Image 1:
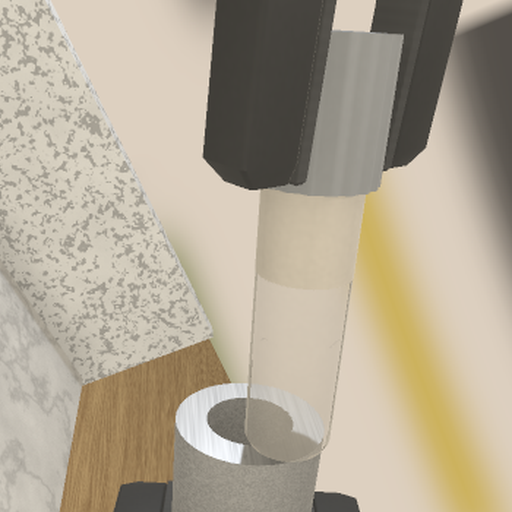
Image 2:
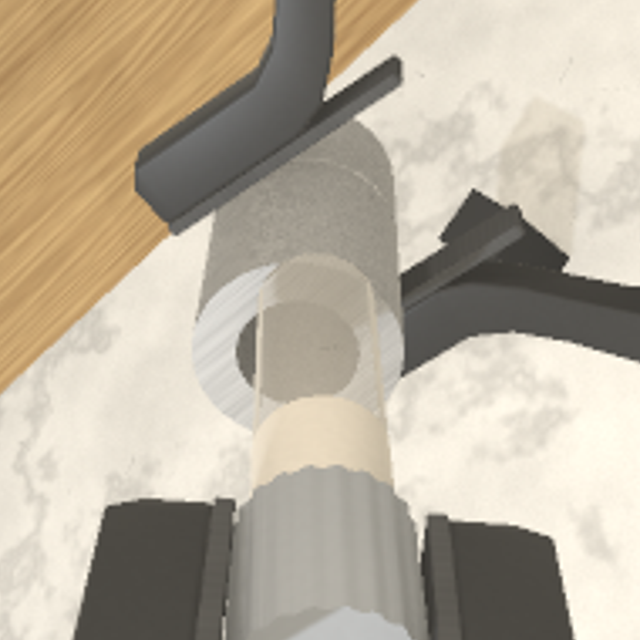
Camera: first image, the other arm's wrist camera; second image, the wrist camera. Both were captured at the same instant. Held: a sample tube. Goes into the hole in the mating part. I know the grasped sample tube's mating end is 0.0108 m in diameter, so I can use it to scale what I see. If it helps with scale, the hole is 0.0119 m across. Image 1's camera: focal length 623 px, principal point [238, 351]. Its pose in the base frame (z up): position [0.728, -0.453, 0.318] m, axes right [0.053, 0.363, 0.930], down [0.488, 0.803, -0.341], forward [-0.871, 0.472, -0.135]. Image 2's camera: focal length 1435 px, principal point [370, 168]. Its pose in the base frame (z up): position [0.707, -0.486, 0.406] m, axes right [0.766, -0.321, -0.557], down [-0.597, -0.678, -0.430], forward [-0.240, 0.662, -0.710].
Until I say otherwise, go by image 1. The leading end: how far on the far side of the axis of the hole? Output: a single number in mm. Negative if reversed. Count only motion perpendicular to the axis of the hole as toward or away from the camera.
-5.2
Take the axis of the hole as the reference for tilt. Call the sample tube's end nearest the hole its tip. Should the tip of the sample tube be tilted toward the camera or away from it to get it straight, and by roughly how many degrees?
Toward the camera, 2°
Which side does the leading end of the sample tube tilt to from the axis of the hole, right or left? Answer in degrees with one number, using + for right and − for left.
1
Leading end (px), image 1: [286, 438]
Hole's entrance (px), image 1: [250, 420]
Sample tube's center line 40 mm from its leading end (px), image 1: [321, 105]
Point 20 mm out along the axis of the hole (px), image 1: [263, 282]
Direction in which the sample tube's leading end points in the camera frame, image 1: [-0.05, 0.88, 0.47]
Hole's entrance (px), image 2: [297, 354]
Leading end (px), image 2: [316, 298]
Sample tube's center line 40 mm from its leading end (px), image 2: [325, 611]
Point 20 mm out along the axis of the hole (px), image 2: [290, 489]
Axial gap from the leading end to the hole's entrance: 1.3 mm
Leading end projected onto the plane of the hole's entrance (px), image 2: [316, 291]
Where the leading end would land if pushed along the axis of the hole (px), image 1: [285, 446]
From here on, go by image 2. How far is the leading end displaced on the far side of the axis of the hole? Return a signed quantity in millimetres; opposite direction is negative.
-7.1
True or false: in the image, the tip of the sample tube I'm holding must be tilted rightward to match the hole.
True
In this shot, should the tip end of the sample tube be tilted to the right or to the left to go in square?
It should be tilted to the right.
